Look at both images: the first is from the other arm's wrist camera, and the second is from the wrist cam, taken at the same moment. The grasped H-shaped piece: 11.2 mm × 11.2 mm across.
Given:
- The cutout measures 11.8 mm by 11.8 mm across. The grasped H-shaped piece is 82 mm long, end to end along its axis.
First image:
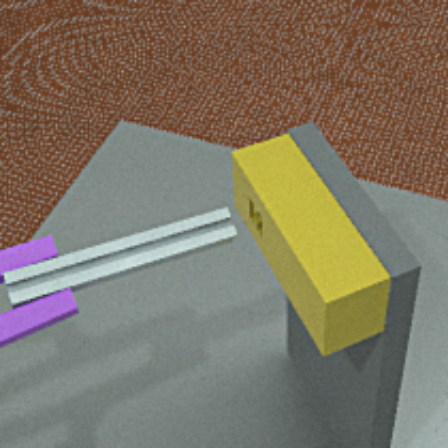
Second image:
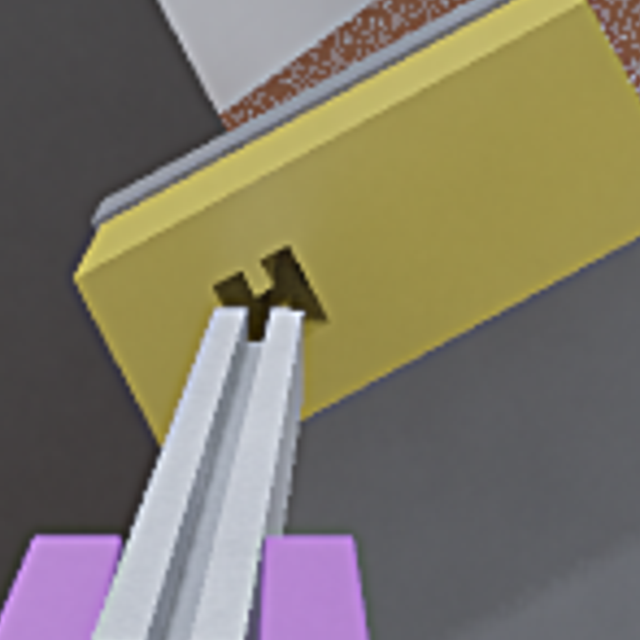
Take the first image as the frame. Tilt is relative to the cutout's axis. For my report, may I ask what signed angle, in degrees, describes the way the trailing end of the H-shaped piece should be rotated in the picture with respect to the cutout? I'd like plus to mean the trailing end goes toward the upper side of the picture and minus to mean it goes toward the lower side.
-3°

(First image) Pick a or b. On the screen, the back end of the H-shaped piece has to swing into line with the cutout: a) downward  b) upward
a

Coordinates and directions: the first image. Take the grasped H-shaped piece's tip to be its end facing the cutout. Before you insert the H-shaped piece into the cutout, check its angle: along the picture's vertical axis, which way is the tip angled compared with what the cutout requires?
Down

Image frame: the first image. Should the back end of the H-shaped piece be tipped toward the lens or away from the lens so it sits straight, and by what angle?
Away from the lens, 3°

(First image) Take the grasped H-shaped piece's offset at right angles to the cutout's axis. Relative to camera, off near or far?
Far

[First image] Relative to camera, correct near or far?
Near
